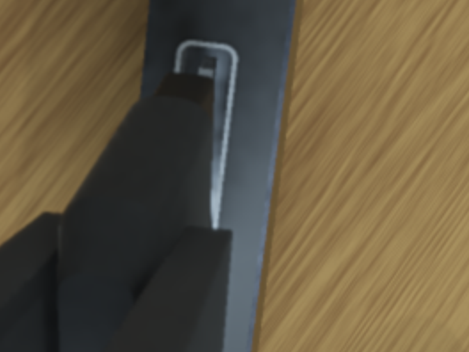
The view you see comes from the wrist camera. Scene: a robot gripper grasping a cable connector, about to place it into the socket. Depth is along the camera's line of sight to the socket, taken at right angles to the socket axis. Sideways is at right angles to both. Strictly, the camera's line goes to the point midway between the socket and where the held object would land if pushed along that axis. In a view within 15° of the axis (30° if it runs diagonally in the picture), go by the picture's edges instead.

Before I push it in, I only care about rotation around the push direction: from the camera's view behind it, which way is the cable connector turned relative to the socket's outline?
Counterclockwise

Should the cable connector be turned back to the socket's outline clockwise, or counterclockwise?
clockwise

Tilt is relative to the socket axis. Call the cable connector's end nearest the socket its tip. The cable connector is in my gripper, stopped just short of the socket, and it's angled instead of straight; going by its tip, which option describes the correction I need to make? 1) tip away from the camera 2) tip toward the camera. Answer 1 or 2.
1

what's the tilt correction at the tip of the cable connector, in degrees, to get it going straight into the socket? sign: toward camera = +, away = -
-14°

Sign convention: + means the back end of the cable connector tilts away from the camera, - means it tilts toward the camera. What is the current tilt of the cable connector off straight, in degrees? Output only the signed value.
+14

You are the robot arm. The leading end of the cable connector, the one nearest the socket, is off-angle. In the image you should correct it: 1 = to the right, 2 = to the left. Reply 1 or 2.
2

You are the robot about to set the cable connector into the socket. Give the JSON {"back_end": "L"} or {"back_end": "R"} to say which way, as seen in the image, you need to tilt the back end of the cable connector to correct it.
{"back_end": "R"}
